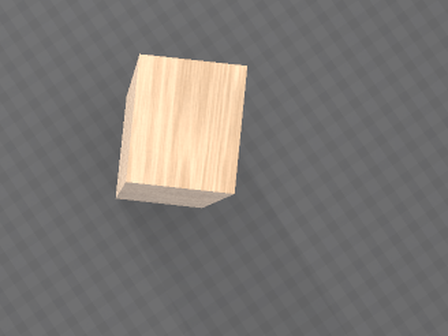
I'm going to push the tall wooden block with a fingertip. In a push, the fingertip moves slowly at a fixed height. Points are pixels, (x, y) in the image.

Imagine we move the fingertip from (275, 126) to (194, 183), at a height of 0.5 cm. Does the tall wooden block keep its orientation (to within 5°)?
No.
